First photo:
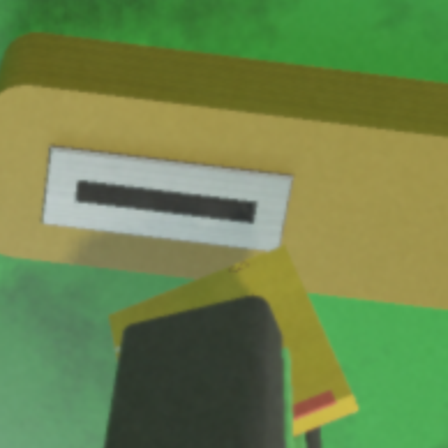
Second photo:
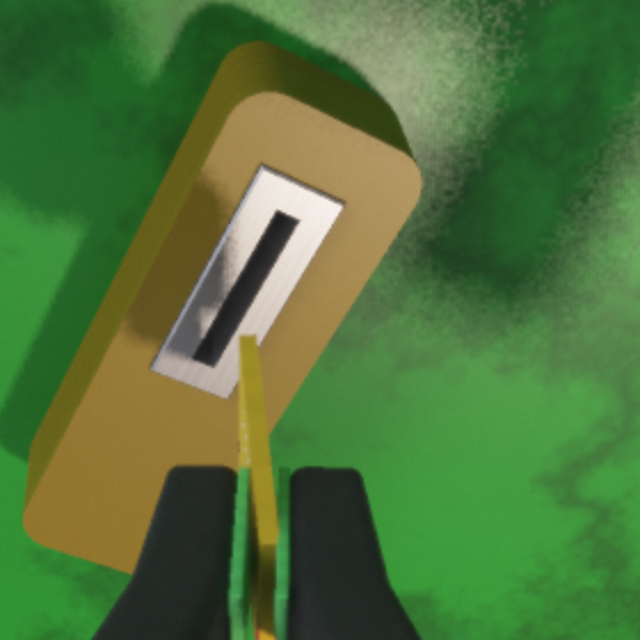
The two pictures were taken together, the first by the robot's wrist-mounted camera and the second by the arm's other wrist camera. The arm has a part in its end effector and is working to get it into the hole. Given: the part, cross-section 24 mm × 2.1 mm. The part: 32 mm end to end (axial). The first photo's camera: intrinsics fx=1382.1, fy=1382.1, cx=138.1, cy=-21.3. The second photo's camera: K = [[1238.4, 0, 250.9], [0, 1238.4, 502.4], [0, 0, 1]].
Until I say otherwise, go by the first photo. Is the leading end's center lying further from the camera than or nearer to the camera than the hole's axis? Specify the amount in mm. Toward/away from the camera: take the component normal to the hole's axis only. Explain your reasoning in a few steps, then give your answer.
The first photo: leading end at (199, 285), hole at (166, 201)
The second photo: leading end at (246, 405), hole at (244, 292)
Let g be the gap along the axis, d the offset away from the first photo's camera, and s the offset to the right in the first photo
s ≈ 4.3 mm
In the first photo it looks 10.4 mm out along the axis: 0.52 g + 0.86 d - 0.02 s = 10.4
In the second photo it looks 14.0 mm out along the axis: 0.5 g - 0.38 d + 0.78 s = 14.0
Solving: g = 20.9 mm, d = -0.5 mm
Final answer: Nearer, 0.5 mm
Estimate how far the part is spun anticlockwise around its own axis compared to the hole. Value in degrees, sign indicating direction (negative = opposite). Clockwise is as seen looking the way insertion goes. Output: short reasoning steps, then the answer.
Across its leading end, its midline runs from (111, 320) to (287, 250)
Matched to the hole, that would run from (105, 281) to (290, 289)
So it's rolled about 28° anticlockwise
Final answer: 28
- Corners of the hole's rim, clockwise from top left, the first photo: (77, 179), (258, 201), (254, 224), (74, 202)
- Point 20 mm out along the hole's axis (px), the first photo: (165, 284)
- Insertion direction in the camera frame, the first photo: [0.02, -0.37, 0.93]
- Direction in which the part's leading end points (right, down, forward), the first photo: [-0.13, -0.32, 0.94]
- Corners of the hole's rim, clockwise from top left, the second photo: (276, 208), (301, 220), (214, 368), (191, 359)
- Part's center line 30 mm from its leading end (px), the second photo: (266, 597)
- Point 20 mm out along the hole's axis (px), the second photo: (255, 374)
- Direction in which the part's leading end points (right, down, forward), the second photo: [-0.07, -0.75, 0.65]
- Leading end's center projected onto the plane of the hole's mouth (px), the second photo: (236, 319)
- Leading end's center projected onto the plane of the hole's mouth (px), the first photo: (196, 199)
